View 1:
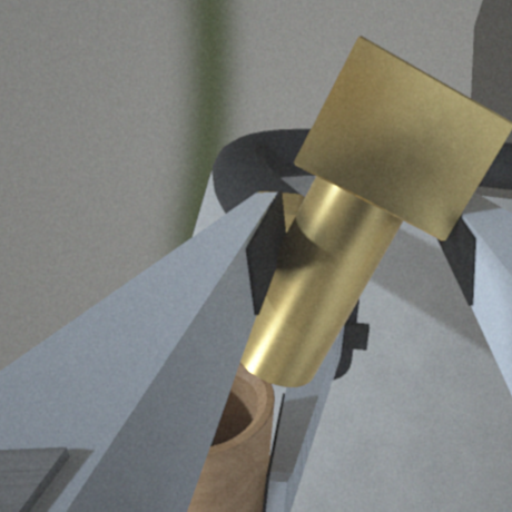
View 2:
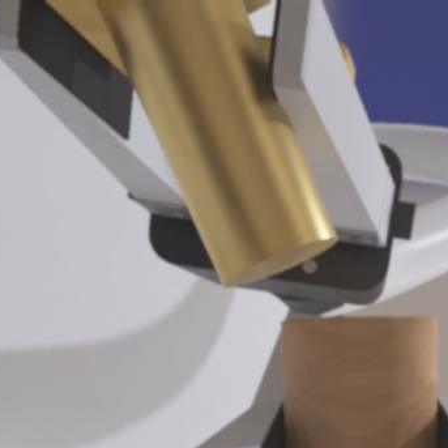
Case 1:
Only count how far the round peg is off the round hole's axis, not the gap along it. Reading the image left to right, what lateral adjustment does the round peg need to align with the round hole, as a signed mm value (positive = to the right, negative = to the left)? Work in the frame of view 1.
-16.0 mm
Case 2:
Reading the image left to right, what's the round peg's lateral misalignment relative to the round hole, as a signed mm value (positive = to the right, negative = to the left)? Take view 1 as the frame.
+16.0 mm
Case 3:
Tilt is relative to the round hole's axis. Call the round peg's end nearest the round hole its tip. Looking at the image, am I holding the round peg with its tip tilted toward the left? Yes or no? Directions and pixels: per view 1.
Yes
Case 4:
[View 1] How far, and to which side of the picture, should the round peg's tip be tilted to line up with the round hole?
21.3° to the right
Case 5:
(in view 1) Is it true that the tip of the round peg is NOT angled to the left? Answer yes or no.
no
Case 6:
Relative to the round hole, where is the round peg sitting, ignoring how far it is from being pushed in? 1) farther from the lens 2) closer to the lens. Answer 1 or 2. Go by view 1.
1
